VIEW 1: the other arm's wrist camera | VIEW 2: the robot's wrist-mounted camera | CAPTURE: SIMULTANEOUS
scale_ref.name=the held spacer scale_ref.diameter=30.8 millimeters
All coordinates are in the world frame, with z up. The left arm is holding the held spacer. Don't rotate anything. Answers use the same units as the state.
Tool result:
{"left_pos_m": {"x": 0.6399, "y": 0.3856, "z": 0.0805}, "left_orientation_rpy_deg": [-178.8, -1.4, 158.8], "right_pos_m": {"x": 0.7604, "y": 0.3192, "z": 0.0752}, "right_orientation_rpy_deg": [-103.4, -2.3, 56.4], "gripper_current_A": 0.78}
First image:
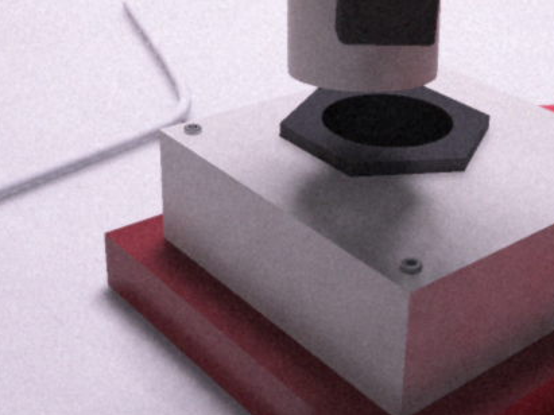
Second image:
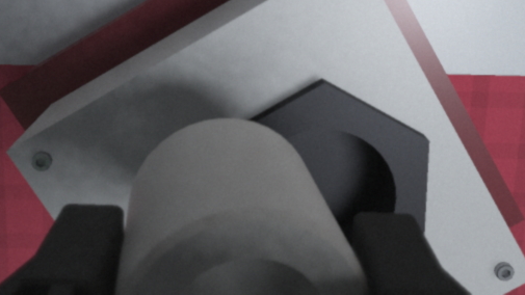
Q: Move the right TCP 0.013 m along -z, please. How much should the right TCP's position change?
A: {"x": 0.0000, "y": 0.0000, "z": -0.0130}

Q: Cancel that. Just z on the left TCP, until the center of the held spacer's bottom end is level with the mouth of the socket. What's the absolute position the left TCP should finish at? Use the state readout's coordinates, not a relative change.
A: {"x": 0.6399, "y": 0.3856, "z": 0.0602}
